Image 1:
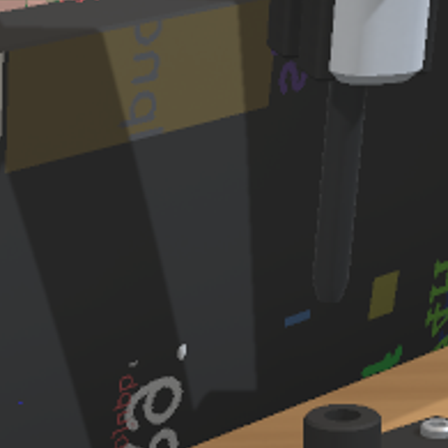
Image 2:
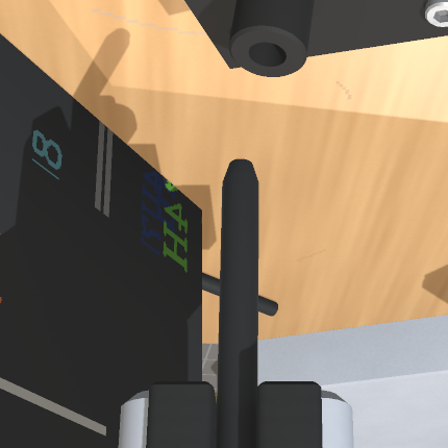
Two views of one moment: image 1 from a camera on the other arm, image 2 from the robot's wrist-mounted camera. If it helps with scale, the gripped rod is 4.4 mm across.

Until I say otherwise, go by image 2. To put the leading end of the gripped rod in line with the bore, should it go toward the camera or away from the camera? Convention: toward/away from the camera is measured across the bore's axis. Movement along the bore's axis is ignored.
toward
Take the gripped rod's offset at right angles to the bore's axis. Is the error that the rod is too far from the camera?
Yes
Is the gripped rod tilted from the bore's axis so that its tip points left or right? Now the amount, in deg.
left, 7 degrees
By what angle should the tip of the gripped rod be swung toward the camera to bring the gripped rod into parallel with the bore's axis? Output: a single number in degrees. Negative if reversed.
3
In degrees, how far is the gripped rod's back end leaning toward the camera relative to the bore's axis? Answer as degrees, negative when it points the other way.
3
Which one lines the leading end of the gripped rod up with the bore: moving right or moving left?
right
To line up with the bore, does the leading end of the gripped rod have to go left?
no
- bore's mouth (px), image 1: (342, 415)
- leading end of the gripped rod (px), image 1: (328, 298)
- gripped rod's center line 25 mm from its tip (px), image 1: (346, 102)
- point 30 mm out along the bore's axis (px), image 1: (344, 184)
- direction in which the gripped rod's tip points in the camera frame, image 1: [0.02, 0.88, 0.48]
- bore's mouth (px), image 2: (267, 54)
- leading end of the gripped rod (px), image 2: (240, 165)
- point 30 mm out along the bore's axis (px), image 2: (234, 270)
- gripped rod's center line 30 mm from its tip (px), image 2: (237, 400)
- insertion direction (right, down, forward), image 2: [0.12, -0.92, 0.37]
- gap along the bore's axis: 15 mm
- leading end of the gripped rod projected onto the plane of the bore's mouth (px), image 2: (257, 61)
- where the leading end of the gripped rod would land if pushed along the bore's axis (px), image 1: (328, 413)
